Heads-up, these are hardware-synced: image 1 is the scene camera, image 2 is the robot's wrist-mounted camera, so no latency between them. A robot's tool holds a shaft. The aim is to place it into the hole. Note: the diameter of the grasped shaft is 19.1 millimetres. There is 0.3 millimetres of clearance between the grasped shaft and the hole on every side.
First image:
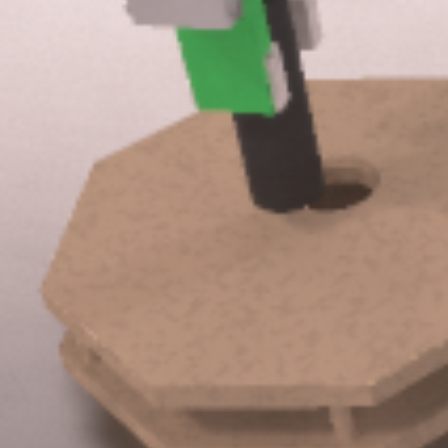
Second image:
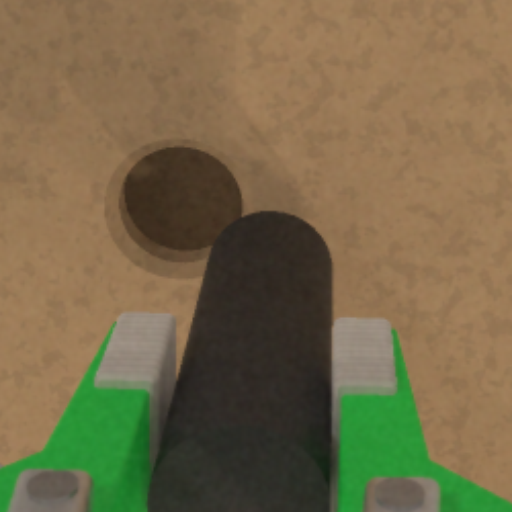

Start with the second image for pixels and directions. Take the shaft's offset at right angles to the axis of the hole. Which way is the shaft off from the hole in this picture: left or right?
right
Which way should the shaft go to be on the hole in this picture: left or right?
left
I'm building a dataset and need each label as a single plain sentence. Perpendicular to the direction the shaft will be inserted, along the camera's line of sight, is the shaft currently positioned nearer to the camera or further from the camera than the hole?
It is positioned further from the camera.
